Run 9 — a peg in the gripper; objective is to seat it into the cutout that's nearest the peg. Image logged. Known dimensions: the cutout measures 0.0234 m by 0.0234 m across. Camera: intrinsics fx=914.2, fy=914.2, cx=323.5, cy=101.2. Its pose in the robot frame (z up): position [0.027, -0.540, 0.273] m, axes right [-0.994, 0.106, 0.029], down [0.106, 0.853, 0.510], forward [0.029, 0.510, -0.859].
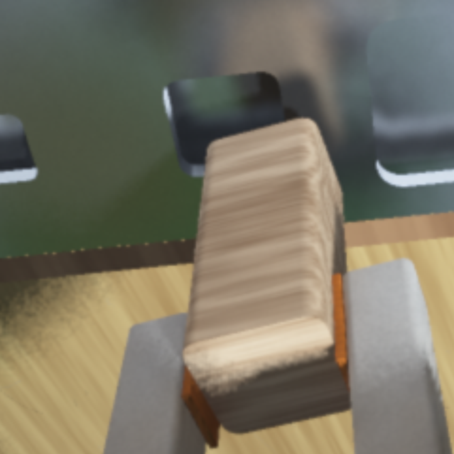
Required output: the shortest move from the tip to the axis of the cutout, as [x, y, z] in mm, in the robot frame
[9.1, -6.9, 0.0]
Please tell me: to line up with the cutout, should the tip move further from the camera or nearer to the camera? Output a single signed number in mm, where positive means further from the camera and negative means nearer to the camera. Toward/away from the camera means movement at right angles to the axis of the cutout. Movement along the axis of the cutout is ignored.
-4.9
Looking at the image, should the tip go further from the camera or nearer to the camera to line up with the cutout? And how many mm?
nearer, 4.9 mm
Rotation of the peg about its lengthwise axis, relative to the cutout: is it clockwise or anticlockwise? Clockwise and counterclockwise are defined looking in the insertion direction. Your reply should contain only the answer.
anticlockwise
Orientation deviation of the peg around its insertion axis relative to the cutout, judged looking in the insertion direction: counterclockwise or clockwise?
counterclockwise
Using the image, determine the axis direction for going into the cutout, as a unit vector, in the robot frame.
[0.00, 0.00, -1.00]
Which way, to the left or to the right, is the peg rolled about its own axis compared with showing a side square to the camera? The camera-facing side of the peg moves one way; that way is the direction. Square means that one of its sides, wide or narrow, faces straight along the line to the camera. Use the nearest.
left
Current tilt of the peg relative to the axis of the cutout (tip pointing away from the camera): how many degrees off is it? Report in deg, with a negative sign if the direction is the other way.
-3
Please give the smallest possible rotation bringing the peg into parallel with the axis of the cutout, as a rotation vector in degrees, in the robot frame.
[3, 0, 0]
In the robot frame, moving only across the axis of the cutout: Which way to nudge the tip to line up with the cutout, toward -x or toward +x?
+x
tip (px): (275, 173)
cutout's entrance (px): (228, 125)
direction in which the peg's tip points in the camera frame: [-0.03, -0.55, 0.83]
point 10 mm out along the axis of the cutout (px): (224, 153)
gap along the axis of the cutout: 8.8 mm
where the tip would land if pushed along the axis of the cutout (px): (276, 148)
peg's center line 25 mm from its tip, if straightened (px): (273, 255)
